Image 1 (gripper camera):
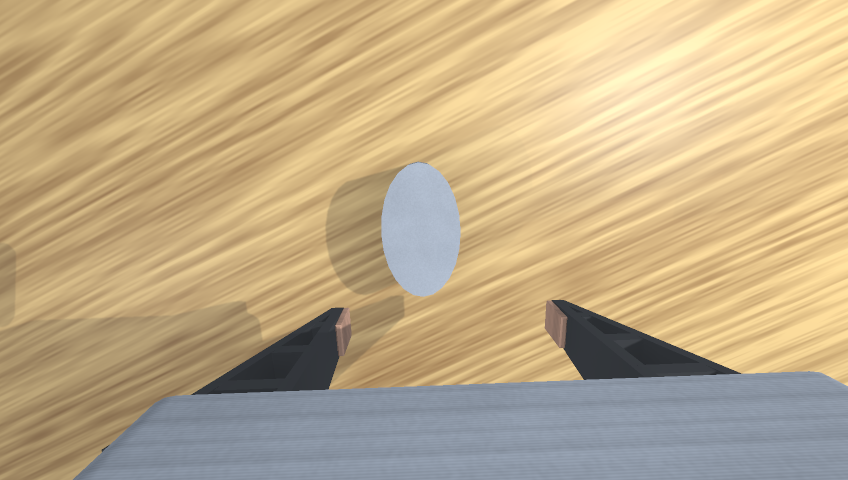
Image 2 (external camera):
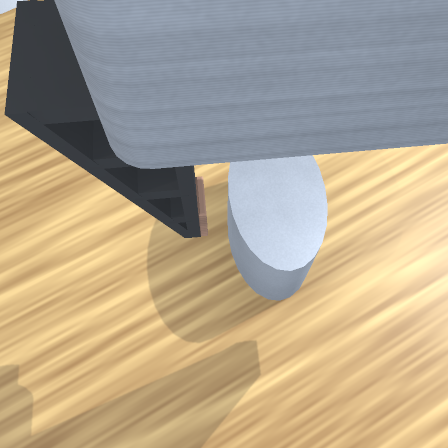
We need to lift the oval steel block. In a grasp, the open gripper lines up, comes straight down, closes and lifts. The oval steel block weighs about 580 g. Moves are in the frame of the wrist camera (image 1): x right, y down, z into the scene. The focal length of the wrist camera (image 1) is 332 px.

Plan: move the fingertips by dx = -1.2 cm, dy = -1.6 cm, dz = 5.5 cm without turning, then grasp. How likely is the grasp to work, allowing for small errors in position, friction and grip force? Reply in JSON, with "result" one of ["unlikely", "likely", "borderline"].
{"result": "borderline"}
